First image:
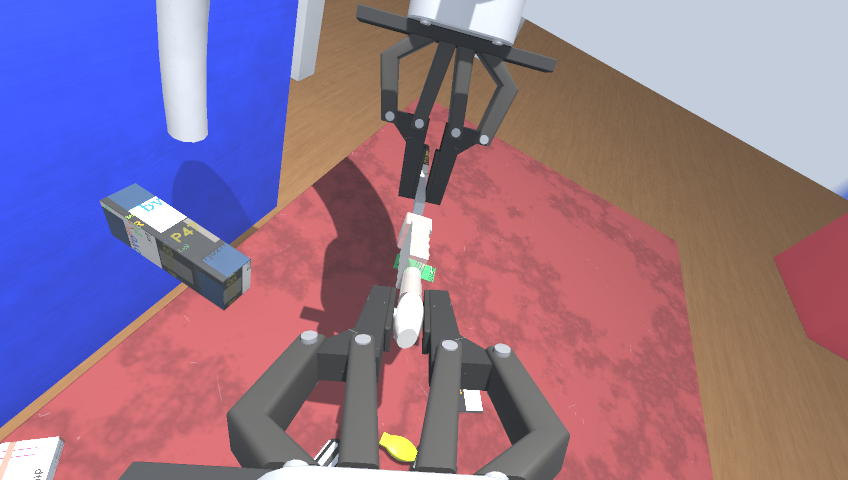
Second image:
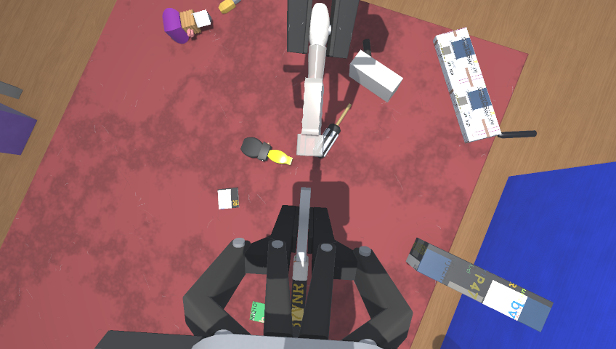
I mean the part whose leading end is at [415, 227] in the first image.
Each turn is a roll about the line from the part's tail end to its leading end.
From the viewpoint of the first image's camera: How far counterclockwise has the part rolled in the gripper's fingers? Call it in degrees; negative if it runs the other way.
-15
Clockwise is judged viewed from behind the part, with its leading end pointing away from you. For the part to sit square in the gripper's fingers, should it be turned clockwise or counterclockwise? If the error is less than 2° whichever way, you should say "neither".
counterclockwise
